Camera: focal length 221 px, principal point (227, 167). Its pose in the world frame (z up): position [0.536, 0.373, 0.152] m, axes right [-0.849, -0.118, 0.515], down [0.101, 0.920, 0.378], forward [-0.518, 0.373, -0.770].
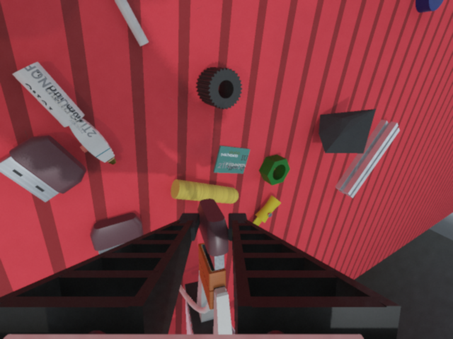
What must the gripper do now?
Tilt the gripped plug's back end 6.4° away from the camera, pivoting on its leading end. Shift the gripped plug 1 mm left and 12 mm away from the camera. Then push it straight in.
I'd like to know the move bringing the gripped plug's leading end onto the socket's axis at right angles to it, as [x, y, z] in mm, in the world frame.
[-4.0, 2.5, -10.8]
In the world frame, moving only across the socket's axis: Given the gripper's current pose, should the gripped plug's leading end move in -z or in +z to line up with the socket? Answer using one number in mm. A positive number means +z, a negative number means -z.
-11
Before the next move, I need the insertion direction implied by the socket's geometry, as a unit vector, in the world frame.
[0.00, 0.97, 0.23]
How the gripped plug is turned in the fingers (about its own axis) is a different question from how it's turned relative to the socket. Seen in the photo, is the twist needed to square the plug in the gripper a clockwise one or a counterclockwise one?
It's a clockwise twist.
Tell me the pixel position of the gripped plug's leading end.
(213, 251)
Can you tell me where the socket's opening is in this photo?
(210, 255)
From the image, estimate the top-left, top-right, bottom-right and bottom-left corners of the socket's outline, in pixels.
(201, 244), (209, 243), (221, 269), (211, 271)
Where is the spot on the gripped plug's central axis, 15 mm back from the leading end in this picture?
(212, 228)
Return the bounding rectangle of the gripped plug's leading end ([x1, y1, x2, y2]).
[203, 236, 224, 270]
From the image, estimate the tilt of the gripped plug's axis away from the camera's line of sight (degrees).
51.9
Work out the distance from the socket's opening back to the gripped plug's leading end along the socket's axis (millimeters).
10
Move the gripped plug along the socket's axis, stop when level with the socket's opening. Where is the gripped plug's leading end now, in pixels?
(213, 267)
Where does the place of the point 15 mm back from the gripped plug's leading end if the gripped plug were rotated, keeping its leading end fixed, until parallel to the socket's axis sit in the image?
(212, 227)
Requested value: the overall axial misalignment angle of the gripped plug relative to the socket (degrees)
6.5
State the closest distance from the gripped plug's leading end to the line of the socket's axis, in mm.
12
